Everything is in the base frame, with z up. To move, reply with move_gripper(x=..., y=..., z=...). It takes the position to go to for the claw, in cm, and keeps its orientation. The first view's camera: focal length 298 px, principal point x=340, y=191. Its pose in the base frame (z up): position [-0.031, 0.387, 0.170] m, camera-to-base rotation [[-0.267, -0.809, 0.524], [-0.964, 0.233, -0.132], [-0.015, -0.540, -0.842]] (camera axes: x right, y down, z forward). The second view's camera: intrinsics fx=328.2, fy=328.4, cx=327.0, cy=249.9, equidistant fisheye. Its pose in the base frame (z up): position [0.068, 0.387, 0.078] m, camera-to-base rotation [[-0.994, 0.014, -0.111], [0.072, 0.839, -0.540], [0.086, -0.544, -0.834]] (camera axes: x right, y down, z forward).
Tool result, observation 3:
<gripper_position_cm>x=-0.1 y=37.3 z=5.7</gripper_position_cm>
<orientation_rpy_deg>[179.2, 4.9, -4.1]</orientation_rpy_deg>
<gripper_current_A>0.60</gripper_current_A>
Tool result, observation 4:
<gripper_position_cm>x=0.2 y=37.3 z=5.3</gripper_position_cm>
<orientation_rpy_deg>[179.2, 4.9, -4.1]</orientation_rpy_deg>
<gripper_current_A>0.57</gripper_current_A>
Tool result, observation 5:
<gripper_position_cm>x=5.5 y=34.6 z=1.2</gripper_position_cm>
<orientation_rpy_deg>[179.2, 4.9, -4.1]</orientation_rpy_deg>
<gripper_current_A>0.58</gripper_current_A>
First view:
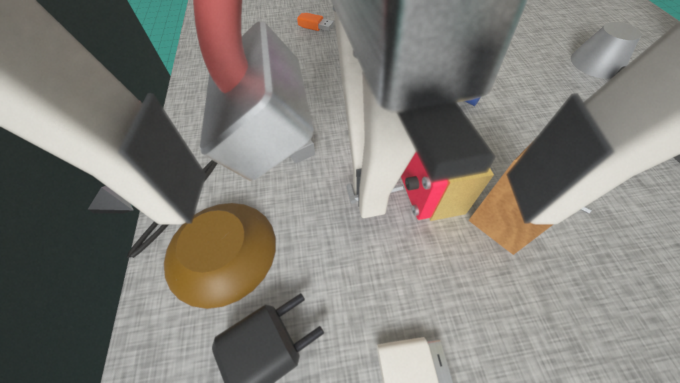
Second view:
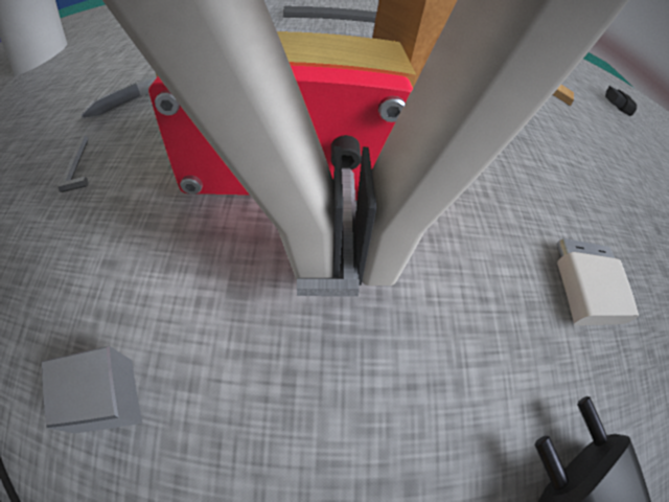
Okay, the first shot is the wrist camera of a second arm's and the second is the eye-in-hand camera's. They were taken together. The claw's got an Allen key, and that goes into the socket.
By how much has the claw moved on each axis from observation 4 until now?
x=5.3 y=-2.7 z=-4.1
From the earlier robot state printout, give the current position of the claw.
x=5.5 y=34.6 z=1.2
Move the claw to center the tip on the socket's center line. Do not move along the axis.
move_gripper(x=5.5, y=34.6, z=1.4)
